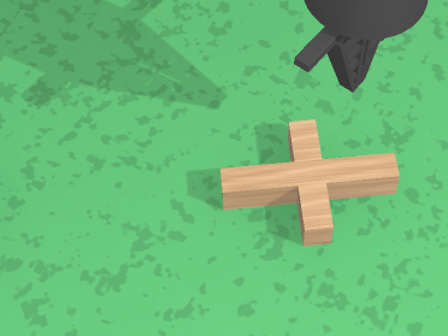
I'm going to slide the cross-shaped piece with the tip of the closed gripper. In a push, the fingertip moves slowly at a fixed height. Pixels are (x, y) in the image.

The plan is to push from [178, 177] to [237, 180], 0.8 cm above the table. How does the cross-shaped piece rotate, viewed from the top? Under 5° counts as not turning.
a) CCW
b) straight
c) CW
b
